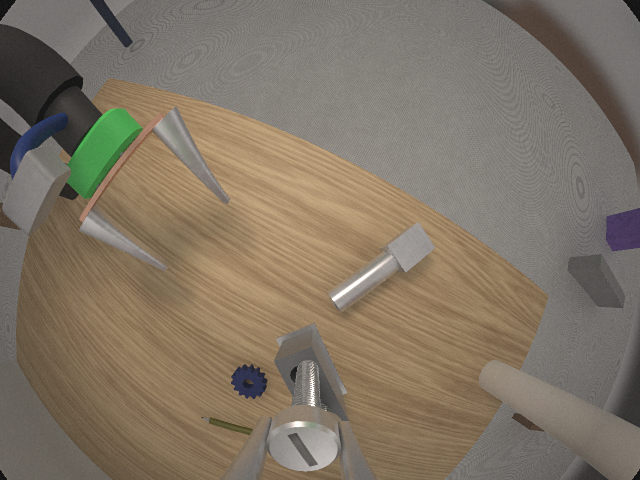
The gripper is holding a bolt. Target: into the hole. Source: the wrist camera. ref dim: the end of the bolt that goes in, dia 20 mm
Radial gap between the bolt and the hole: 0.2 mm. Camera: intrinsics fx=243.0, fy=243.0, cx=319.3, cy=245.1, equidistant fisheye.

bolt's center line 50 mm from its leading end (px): (306, 395)
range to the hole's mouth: 23.5 cm
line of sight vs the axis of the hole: 25 degrees
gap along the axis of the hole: 0.2 mm
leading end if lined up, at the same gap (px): (301, 375)
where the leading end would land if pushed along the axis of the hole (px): (308, 369)

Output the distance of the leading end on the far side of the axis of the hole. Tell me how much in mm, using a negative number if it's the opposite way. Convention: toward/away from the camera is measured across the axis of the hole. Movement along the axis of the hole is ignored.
-7.3

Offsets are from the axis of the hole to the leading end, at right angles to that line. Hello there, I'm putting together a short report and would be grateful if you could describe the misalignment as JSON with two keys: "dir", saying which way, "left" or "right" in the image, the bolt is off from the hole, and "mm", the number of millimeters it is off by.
{"dir": "right", "mm": 5.7}

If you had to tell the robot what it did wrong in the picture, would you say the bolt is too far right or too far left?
I'd say it's too far right.
